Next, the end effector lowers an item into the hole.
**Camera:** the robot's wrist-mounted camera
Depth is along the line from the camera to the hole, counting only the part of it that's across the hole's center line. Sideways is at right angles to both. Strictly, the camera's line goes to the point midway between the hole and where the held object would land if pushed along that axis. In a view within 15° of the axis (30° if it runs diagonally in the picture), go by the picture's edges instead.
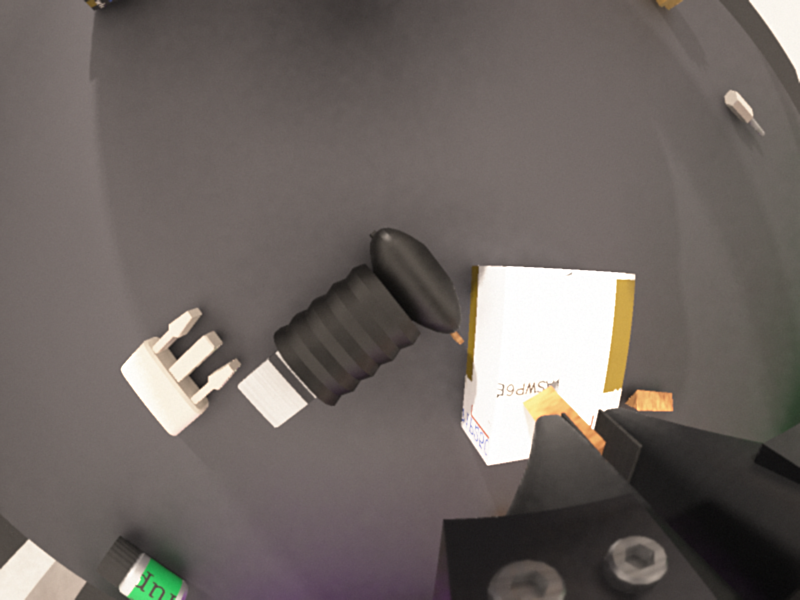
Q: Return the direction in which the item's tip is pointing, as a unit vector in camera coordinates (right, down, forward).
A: [0.03, -0.12, 0.99]

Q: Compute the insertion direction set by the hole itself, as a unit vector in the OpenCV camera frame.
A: [-0.14, -0.10, 0.99]

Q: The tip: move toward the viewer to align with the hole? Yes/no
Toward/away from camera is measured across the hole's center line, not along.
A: no

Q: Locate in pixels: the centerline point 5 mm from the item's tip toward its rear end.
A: [546, 409]

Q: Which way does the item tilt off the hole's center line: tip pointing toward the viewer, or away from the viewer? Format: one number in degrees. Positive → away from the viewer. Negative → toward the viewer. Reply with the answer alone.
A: 7

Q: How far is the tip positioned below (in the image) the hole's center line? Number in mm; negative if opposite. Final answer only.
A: 2.3

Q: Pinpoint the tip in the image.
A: [539, 400]

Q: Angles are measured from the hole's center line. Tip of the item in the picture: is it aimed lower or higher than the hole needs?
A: higher

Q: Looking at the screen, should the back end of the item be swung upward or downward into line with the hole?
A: upward

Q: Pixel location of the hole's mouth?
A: [548, 396]

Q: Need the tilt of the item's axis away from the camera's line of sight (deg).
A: 33 degrees

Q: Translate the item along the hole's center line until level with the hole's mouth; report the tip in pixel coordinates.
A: [537, 399]
